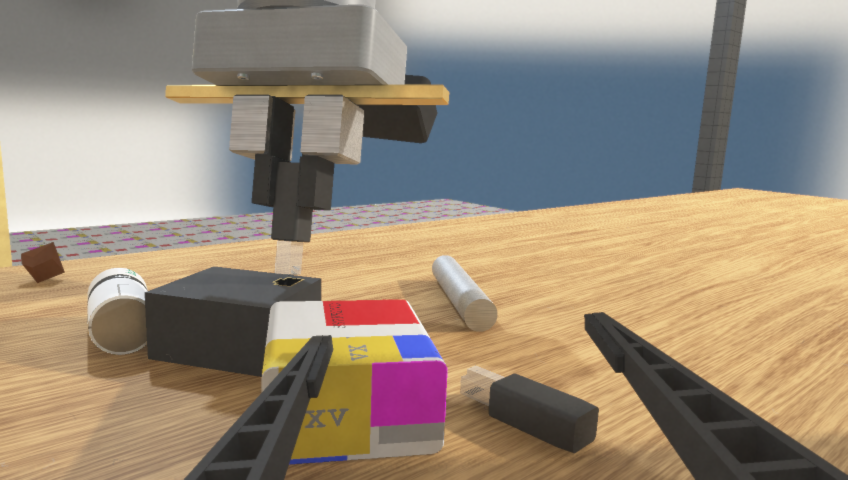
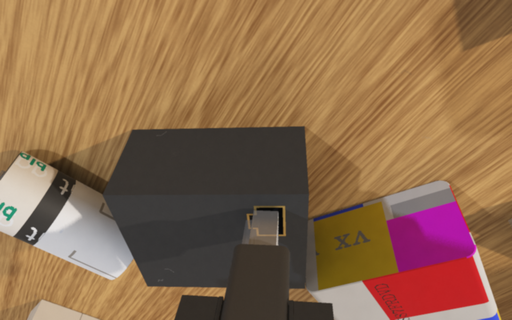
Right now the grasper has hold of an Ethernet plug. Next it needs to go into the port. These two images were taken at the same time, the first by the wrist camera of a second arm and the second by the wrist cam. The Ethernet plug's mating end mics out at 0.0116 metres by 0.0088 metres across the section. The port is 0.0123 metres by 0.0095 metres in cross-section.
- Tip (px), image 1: [288, 274]
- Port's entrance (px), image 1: [288, 281]
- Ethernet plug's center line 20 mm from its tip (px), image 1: [291, 230]
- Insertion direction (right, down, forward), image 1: [-0.04, 0.98, 0.20]
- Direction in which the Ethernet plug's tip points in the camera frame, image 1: [-0.07, 1.00, -0.02]
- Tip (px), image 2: [266, 227]
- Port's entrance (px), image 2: [270, 221]
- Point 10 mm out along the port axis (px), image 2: [269, 251]
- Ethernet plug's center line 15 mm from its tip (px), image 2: [262, 267]
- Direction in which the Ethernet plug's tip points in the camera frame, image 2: [0.09, -0.50, 0.86]
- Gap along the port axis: 3.0 mm
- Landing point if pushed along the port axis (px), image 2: [266, 218]
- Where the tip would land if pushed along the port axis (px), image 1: [288, 281]
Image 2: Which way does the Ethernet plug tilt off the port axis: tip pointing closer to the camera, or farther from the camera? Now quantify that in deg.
13° farther
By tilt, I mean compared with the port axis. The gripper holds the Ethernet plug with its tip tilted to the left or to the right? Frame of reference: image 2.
The tip is tilted to the right.
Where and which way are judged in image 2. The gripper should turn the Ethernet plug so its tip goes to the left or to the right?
So the tip goes to the left.
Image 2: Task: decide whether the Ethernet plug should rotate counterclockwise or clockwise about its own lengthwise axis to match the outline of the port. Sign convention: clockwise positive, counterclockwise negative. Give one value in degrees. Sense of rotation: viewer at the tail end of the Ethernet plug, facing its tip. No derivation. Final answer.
-2
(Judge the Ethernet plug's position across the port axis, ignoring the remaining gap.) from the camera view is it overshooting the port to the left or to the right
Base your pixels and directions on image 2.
to the left
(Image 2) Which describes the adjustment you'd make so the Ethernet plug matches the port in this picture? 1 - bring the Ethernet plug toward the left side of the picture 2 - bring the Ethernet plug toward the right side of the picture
2
